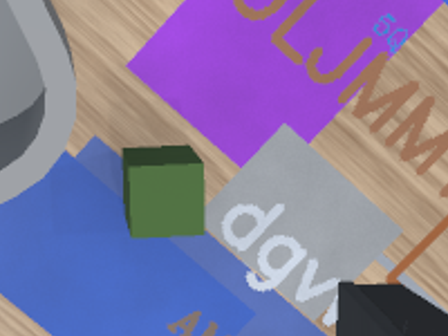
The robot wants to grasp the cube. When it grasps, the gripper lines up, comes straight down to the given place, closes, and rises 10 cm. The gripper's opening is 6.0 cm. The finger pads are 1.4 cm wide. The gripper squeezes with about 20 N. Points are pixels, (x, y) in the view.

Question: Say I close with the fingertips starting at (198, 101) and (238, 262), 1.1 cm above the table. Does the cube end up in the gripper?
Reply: No
